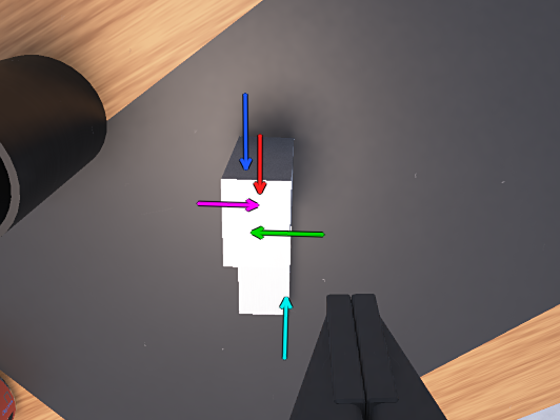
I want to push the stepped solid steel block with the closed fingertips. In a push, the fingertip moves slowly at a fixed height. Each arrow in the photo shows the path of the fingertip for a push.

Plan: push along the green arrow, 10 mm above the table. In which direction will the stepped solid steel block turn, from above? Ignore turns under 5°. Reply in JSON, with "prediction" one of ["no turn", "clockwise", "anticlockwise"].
{"prediction": "clockwise"}

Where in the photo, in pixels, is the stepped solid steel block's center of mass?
(262, 214)

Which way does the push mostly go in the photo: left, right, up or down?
left

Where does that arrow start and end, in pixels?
From (322, 234) to (253, 232)
